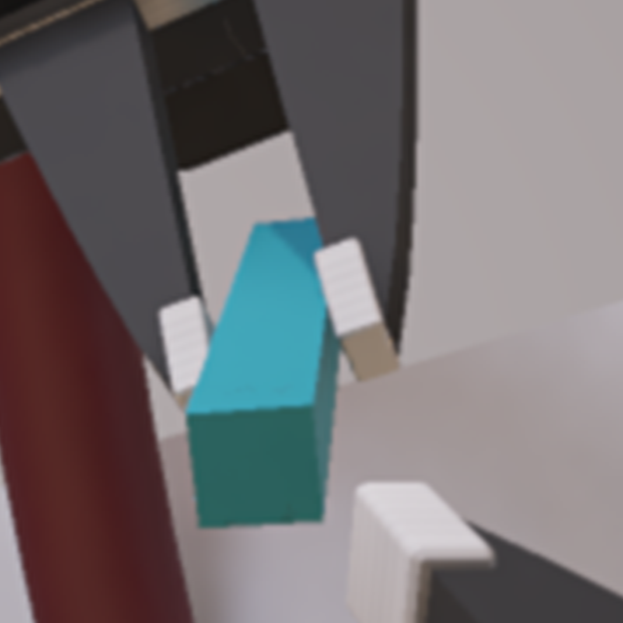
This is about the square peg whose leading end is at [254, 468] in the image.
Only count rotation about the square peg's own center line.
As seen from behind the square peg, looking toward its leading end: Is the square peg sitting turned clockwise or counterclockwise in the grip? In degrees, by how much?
15 degrees counterclockwise

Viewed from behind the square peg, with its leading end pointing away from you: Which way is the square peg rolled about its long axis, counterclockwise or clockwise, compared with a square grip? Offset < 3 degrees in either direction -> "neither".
counterclockwise

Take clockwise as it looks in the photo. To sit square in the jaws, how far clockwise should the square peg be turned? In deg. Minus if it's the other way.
-15

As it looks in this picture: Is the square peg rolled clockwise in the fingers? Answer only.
yes
